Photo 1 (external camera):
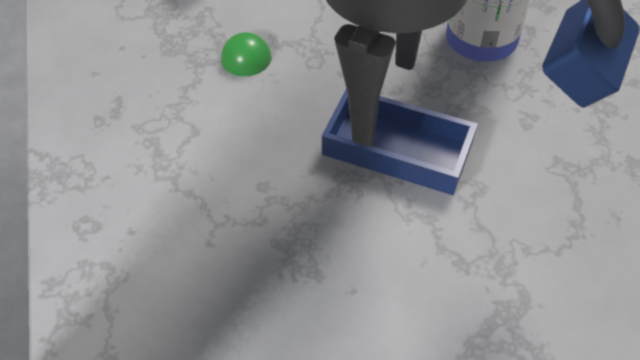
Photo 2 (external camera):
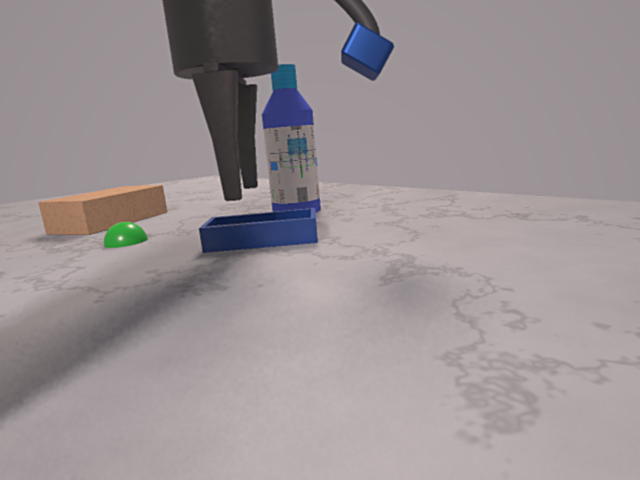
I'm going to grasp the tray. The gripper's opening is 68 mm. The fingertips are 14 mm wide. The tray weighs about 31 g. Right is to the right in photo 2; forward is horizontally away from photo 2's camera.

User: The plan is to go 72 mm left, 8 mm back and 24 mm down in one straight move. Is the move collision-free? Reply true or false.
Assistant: true
